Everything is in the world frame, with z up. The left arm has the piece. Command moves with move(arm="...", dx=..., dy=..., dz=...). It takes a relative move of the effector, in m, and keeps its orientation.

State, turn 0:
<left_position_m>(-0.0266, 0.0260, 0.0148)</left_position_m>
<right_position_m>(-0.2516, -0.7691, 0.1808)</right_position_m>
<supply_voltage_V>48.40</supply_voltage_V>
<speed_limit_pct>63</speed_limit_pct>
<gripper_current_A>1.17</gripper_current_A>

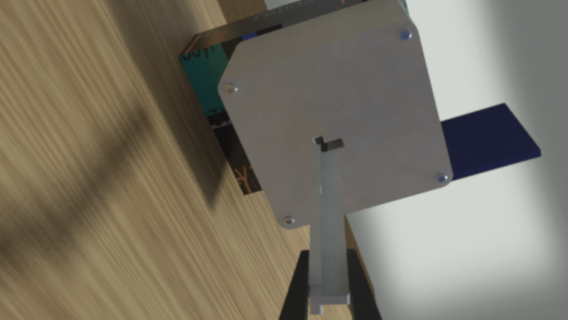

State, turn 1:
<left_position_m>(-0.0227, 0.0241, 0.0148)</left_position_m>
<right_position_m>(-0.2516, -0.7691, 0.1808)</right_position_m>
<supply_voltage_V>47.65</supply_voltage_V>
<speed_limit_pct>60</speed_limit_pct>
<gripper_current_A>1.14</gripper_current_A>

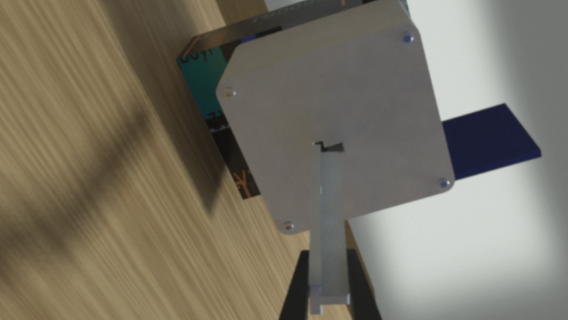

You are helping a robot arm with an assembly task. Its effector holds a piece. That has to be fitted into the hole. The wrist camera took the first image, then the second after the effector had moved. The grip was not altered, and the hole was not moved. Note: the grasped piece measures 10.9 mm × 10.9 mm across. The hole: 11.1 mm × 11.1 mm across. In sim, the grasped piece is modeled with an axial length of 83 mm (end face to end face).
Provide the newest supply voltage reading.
47.65 V
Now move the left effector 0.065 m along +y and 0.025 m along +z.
move(arm="left", dx=0.0000, dy=0.0650, dz=0.0250)
